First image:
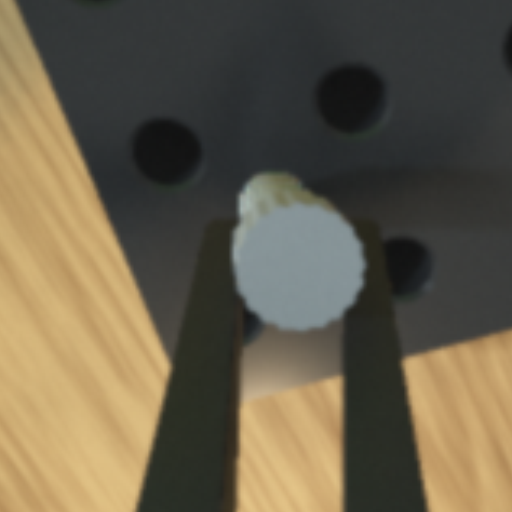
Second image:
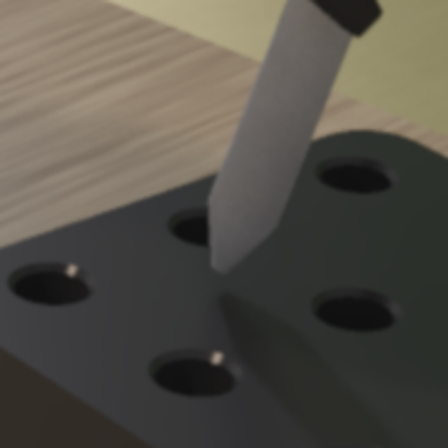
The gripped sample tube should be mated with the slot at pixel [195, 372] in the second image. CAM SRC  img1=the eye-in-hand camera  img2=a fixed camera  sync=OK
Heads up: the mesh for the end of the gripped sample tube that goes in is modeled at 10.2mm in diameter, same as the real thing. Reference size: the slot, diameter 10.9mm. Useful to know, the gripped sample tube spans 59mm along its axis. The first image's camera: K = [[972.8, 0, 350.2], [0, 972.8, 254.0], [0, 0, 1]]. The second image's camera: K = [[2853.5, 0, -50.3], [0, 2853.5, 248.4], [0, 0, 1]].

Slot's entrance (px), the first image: (401, 269)
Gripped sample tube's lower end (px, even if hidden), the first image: (271, 198)
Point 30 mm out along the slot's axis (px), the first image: (423, 365)
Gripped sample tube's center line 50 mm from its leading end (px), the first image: (293, 251)
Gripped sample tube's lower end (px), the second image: (220, 268)
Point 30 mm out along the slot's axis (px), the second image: (211, 172)
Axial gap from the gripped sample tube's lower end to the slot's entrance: 2 mm
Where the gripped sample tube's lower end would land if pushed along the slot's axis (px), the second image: (219, 284)
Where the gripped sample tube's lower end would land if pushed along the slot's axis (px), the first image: (271, 192)
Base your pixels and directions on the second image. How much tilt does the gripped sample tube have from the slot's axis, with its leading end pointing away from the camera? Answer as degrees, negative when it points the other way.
-4.0
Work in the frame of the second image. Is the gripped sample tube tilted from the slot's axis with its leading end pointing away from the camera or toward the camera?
Toward
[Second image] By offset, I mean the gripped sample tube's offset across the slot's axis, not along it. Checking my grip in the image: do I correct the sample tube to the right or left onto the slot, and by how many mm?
Left, 2 mm
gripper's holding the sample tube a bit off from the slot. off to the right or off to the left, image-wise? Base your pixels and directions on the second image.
to the right
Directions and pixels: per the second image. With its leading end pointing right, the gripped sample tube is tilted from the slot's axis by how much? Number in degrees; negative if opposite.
-15.5
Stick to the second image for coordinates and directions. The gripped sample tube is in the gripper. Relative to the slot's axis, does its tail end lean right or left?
Right
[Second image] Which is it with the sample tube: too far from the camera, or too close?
Too far from the camera, 25 mm.
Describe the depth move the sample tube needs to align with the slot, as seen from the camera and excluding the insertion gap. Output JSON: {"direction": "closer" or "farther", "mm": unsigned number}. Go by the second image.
{"direction": "closer", "mm": 25}
